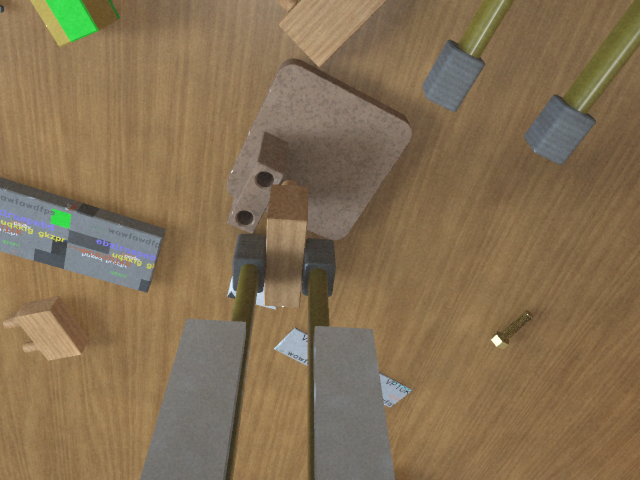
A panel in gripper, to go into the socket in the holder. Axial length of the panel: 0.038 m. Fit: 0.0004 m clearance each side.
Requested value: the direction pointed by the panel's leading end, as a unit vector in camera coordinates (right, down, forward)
[-0.01, -0.57, 0.82]

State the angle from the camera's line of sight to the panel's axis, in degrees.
31

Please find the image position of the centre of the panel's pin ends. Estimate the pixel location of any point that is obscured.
(288, 209)

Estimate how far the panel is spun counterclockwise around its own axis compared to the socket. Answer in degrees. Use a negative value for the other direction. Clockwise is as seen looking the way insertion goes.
22

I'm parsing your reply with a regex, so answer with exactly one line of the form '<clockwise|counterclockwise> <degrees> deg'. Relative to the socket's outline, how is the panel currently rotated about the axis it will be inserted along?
counterclockwise 22 deg

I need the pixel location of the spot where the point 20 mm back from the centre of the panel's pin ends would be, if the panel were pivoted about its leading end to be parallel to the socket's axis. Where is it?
(285, 236)

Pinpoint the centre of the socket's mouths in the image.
(254, 199)

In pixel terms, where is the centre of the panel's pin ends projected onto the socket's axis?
(251, 214)

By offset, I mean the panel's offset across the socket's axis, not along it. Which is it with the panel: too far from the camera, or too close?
Too close to the camera, 5 mm.

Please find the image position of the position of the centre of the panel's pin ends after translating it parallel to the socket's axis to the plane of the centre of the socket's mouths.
(289, 195)

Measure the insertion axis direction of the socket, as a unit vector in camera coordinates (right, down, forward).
[0.00, -0.56, 0.83]
